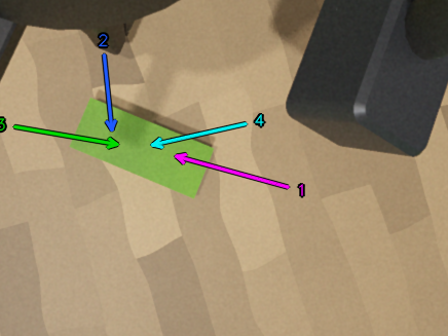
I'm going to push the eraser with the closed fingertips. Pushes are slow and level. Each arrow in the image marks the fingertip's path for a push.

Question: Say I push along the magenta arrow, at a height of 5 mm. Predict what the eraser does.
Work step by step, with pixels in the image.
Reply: The push goes from [287, 186] to [176, 156].
In the image, it goes mostly left.
The center of mass is at [141, 148].
The push's line passes through the center of mass.
Pushing left, through the center of mass, slides it with almost no turn.
Answer: It slides along with almost no turn.
